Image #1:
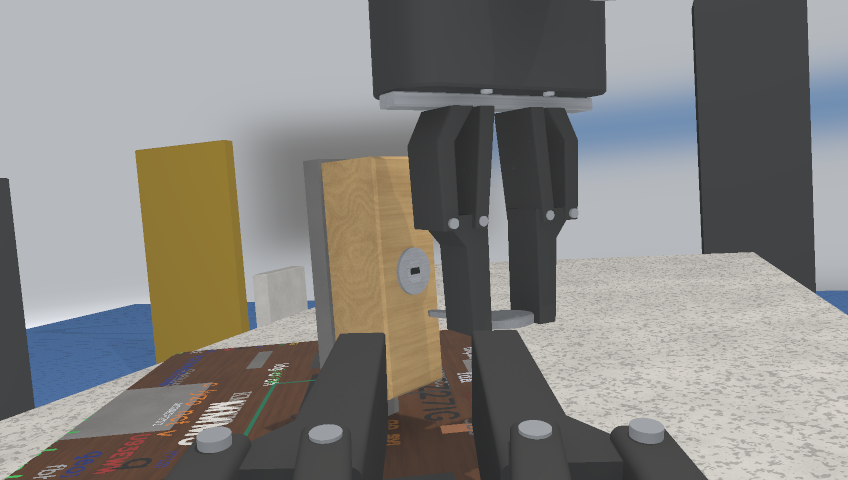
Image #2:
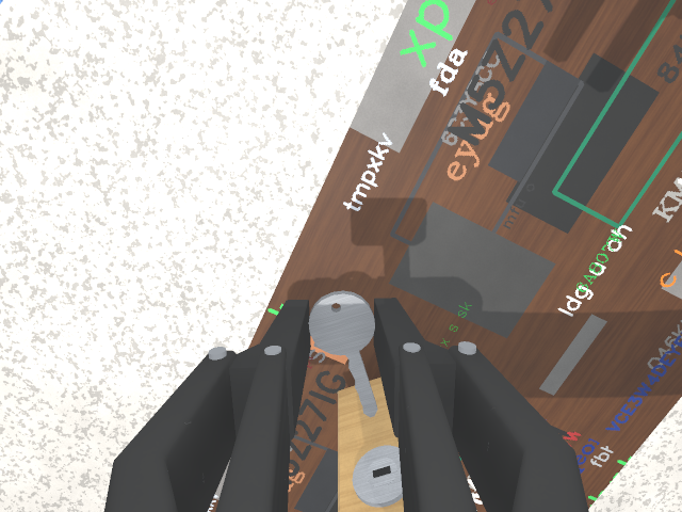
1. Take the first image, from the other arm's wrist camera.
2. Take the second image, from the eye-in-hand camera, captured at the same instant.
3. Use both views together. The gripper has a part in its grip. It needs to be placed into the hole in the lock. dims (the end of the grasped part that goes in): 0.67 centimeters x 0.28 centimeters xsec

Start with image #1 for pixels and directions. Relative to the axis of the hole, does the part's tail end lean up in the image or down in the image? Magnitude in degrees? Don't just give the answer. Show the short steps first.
Tip at (429, 312)
50 mm back along its center line: (509, 319)
If it were straight, that would be at (512, 318)
The difference has a component of 0.9 px down in the image
At about 2.17 px/mm, that's 0.9 / 2.17 = 0.4 mm
Its tail end leans asin(0.4 / 50) = 0° that way
So: 0 deg
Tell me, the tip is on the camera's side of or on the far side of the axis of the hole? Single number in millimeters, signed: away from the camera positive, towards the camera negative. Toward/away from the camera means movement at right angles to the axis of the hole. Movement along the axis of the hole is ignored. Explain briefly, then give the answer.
Image #1: tip at (429, 312), hole at (415, 270)
Image #2: tip at (371, 414), hole at (381, 471)
Let g be the gap along the axis, d the offset away from image #1's camera, and s the offset downward in image #1
s ≈ 21.2 mm
In image #1 it looks 7.8 mm out along the axis: 0.75 g + 0.66 d - 0.03 s = 7.8
In image #2 it looks 5.7 mm across the axis (right is positive): -0.92 d + 0.38 s = 5.7
Solving: g = 9.0 mm, d = 2.6 mm
So: 2.6
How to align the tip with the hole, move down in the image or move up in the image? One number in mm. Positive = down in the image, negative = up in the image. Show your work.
Tip at (429, 312), hole at (415, 270)
Gap along the axis ≈ 8.9 mm
Pushed straight in, it lands at (416, 311)
Its miss has a component of 40.8 px down in the image
Scale that way ≈ 1.92 px/mm
Offset = 40.8 / 1.92 = 21.2 mm
So: -21.2
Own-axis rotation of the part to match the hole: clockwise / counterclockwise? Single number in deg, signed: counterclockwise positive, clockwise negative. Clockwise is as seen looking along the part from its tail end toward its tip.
0
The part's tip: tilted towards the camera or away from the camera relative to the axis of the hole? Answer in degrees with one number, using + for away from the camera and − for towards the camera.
3
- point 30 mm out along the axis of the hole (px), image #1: (461, 271)
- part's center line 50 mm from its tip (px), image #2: (339, 316)
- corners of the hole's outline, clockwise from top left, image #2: (372, 470), (389, 465), (391, 473), (373, 478)
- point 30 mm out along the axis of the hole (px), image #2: (356, 410)
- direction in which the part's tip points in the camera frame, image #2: [0.29, 0.93, 0.23]
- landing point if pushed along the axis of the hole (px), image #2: (378, 430)
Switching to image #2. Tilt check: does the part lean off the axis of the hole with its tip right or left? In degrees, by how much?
left, 3 deg
